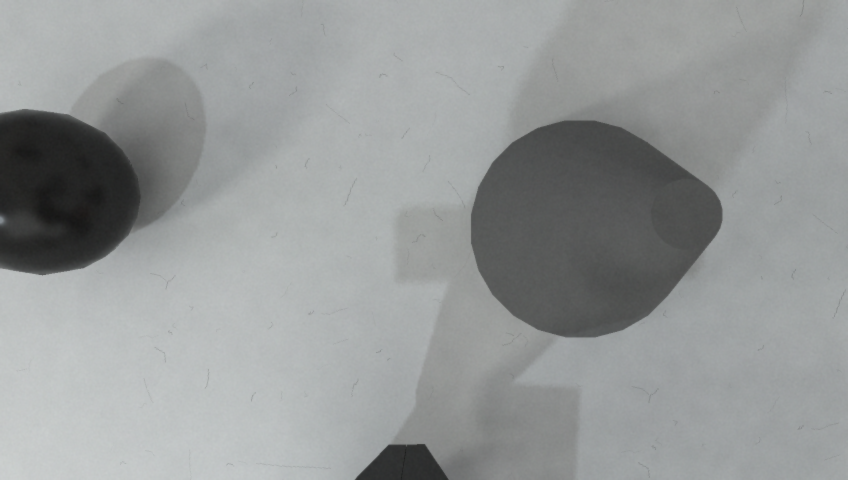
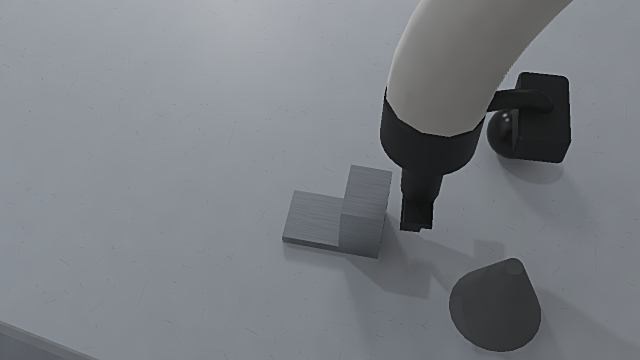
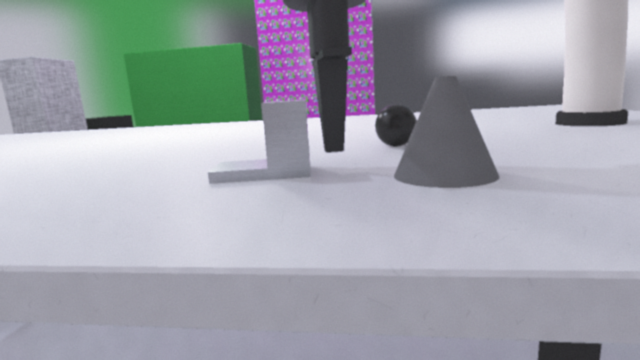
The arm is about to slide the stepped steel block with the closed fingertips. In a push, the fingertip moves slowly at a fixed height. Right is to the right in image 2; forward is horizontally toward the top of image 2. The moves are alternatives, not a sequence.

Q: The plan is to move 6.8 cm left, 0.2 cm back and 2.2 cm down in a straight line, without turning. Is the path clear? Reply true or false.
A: false

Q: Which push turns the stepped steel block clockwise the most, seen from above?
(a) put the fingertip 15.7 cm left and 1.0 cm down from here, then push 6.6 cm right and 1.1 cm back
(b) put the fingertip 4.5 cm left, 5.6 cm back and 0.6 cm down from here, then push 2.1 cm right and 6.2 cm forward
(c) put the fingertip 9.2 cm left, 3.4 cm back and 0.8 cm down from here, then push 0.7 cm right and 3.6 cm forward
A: (c)

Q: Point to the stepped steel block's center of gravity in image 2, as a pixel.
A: (355, 214)

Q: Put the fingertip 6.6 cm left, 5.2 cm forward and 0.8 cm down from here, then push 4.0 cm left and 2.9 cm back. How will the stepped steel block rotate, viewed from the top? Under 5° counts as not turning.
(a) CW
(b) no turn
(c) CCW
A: c

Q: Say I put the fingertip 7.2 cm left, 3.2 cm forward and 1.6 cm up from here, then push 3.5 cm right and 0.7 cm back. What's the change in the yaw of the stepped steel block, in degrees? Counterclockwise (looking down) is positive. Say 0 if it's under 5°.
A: -28

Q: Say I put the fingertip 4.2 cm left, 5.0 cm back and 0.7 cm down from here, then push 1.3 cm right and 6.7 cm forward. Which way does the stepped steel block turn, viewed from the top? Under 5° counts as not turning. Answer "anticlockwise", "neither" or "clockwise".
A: anticlockwise

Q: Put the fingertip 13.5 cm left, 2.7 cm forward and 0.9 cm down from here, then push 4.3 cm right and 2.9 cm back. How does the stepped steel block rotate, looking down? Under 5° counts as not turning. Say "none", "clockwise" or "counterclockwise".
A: counterclockwise

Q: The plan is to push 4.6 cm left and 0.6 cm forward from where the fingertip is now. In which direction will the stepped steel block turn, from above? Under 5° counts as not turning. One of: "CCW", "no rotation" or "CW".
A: no rotation

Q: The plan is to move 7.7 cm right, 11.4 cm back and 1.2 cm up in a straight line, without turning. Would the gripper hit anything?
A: Yes

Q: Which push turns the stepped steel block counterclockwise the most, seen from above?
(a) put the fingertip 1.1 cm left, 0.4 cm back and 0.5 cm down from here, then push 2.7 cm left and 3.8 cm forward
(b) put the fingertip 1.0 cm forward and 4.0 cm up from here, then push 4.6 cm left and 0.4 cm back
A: (a)
